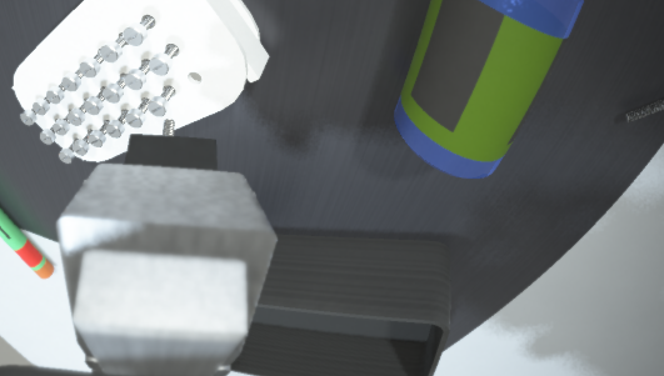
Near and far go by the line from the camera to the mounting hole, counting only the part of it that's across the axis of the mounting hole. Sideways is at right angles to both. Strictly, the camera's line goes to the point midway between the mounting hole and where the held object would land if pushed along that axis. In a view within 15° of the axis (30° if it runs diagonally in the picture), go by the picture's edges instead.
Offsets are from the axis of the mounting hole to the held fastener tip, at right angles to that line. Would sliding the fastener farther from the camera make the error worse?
Yes
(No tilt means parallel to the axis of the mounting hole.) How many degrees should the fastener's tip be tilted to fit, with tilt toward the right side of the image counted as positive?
19°
